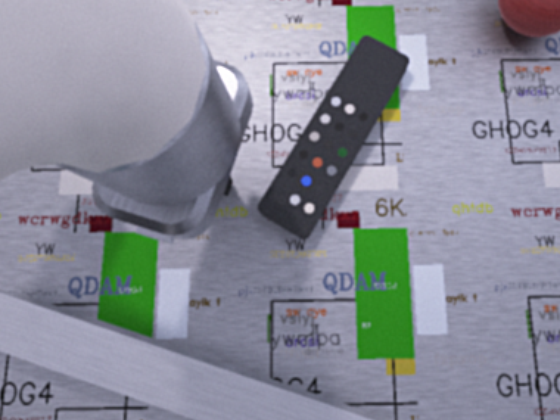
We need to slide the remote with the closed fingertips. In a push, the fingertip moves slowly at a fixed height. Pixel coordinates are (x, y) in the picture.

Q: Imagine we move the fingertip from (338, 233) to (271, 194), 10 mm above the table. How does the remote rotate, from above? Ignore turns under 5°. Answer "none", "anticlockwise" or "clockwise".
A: clockwise
